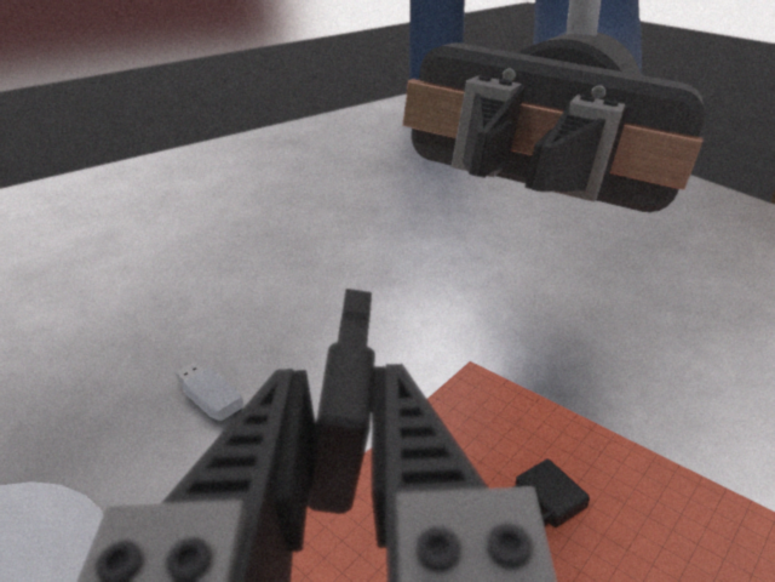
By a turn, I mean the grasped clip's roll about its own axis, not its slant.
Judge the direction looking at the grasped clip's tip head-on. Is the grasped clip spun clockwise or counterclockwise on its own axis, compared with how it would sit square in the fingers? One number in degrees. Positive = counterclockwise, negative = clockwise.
13

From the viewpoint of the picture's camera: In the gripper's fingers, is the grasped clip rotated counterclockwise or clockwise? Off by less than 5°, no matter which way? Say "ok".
clockwise
